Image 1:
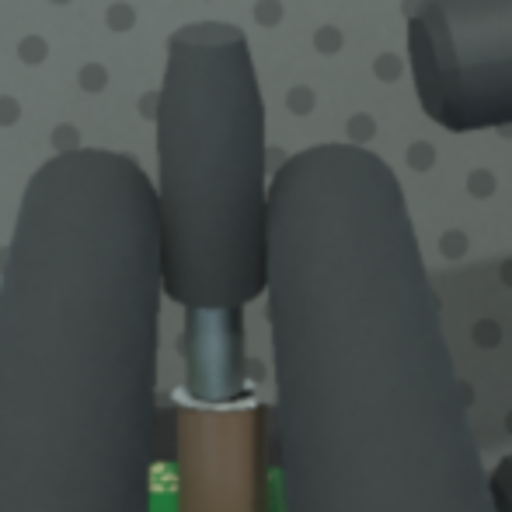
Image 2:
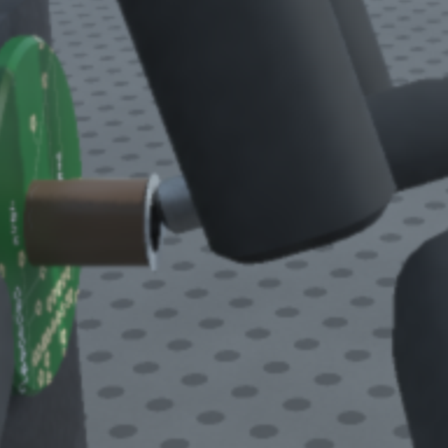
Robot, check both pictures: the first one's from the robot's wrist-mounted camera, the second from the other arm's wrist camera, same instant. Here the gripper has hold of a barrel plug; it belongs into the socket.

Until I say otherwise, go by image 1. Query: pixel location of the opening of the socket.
(222, 394)

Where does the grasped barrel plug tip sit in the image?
(216, 390)

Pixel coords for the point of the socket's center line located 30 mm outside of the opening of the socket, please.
(219, 71)

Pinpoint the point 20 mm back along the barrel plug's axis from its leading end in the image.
(212, 191)

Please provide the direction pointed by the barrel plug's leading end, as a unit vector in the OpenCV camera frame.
[0.02, 0.97, 0.25]

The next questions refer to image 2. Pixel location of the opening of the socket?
(154, 222)

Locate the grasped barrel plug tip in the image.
(161, 209)

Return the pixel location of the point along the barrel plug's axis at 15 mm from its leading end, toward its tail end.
(306, 166)

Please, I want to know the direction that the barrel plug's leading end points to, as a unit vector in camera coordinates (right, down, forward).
[-0.93, 0.31, 0.20]

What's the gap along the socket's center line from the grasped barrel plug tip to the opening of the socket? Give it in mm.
0.7 mm

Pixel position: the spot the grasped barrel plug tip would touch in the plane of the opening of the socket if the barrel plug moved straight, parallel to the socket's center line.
(155, 209)

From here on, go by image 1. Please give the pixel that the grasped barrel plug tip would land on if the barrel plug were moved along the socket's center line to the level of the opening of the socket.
(216, 397)

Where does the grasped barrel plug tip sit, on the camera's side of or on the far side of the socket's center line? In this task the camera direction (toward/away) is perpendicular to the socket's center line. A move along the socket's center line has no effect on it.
camera's side

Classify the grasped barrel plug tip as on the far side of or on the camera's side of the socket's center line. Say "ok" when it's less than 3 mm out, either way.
ok

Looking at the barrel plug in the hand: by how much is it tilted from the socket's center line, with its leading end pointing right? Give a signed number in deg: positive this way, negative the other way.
+0.5

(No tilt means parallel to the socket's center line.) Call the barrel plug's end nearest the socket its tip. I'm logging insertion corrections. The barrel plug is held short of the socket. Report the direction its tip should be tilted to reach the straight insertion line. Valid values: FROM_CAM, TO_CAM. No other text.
TO_CAM

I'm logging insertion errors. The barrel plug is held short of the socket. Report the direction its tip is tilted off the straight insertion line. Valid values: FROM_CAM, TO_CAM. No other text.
FROM_CAM

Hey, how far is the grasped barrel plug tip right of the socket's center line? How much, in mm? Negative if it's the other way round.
-0.6
